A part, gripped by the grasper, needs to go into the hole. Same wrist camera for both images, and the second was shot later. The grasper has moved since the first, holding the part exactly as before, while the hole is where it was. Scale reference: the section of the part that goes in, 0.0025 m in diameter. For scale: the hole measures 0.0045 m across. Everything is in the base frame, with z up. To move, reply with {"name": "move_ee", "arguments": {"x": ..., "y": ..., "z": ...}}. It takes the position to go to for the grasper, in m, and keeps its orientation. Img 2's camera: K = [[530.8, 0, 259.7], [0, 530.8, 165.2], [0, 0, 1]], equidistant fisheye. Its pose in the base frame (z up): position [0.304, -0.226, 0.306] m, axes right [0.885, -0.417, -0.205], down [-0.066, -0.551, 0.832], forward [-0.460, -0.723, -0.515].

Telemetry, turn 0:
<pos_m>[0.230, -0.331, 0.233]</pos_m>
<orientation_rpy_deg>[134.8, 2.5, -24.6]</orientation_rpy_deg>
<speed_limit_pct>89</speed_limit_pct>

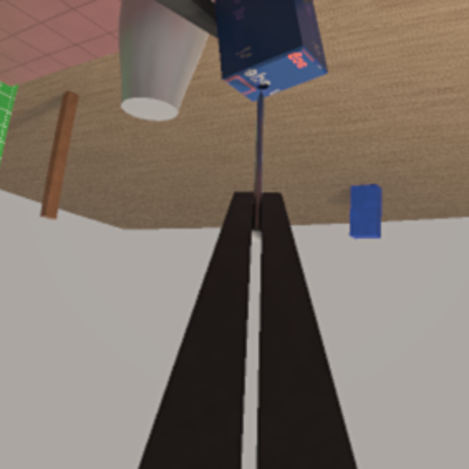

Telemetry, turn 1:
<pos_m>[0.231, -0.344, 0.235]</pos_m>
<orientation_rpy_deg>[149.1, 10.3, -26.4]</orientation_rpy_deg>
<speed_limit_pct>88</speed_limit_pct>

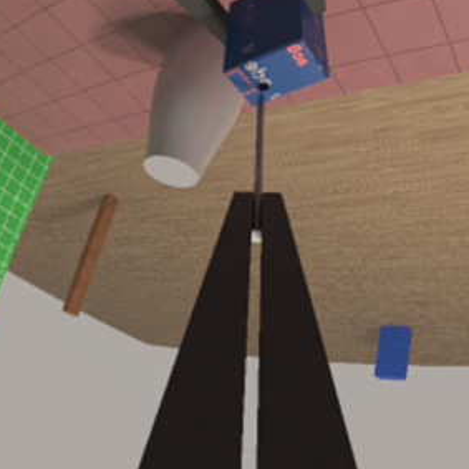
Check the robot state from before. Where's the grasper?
[0.231, -0.344, 0.235]
